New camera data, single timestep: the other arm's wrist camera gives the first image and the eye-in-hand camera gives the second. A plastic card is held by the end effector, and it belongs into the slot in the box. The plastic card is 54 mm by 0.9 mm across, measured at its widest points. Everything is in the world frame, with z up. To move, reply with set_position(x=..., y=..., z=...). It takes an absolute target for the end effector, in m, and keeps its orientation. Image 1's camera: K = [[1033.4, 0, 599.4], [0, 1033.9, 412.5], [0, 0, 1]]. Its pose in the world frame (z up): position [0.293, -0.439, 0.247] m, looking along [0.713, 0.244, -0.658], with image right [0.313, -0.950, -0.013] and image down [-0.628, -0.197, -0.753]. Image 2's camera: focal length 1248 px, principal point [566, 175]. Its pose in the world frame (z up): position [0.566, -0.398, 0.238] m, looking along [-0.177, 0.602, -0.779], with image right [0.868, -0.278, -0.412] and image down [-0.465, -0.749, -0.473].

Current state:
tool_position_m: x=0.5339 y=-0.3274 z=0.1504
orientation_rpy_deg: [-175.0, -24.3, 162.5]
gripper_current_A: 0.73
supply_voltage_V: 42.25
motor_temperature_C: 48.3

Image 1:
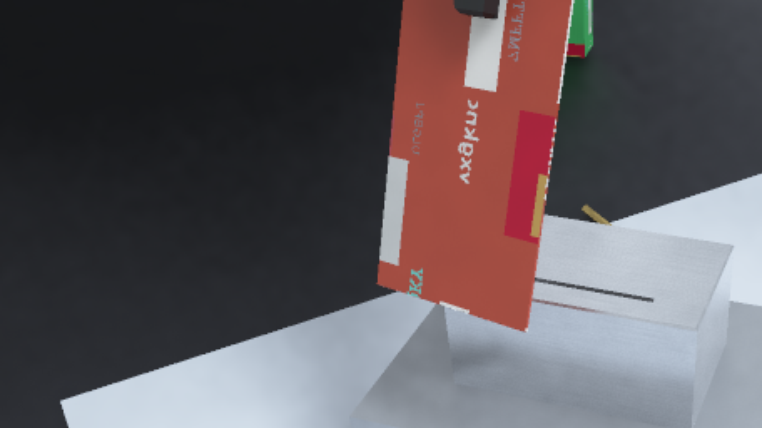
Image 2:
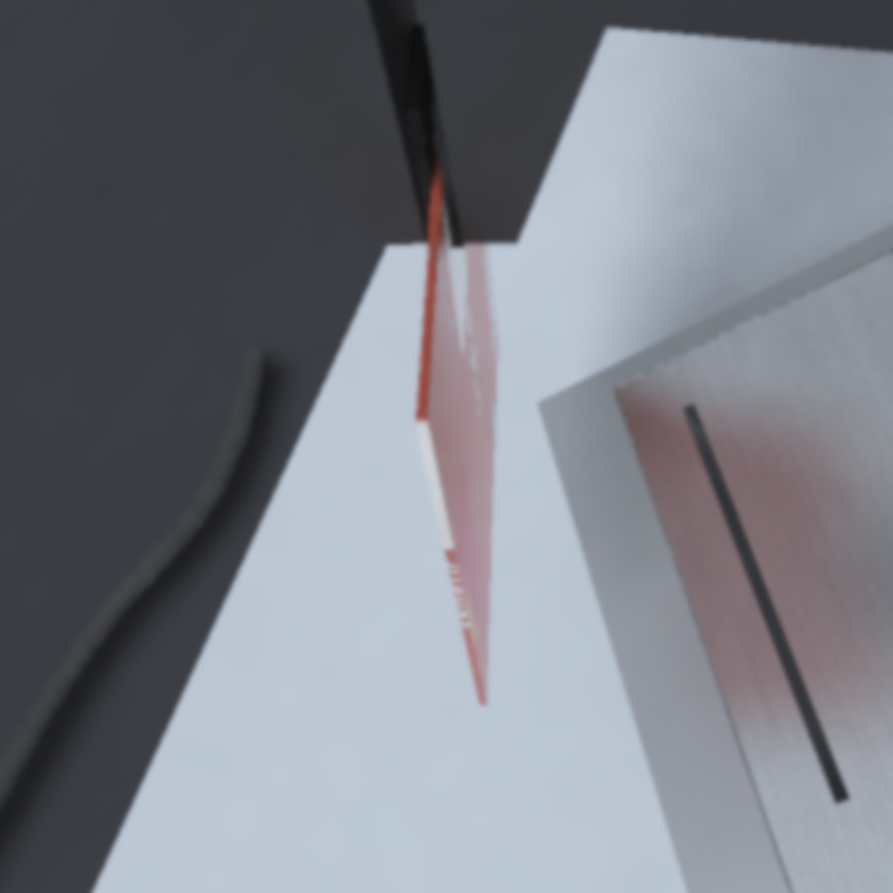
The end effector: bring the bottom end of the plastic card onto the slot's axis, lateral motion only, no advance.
set_position(x=0.5647, y=-0.3502, z=0.1504)
